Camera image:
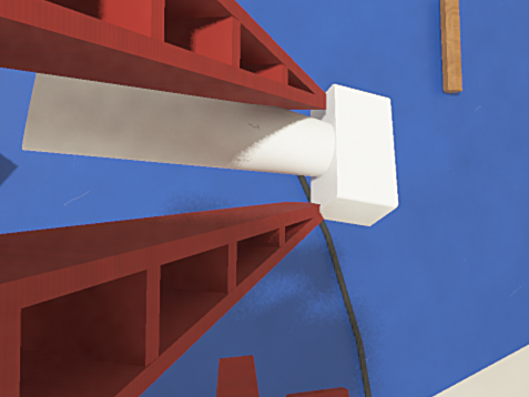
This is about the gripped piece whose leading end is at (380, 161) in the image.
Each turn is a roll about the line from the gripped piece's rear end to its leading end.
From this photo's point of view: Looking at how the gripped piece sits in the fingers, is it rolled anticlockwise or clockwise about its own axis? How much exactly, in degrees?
anticlockwise, 26.0°
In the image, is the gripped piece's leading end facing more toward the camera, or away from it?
away
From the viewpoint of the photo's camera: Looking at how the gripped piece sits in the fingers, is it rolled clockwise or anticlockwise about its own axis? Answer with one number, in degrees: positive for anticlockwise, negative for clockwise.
26.0
